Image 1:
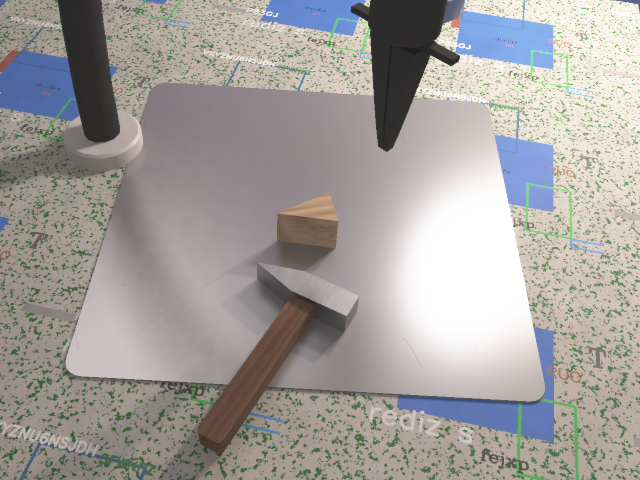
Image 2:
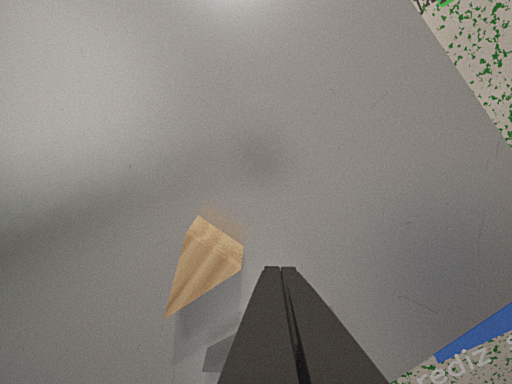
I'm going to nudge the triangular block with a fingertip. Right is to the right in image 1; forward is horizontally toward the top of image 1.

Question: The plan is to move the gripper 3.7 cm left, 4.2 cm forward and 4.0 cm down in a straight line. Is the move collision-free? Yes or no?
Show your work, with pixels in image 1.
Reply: Path of the gripper's tip: (385, 147) to (342, 147)
Height above the table: 13.1 cm to 9.2 cm
Nothing is in the way.
Answer: Yes
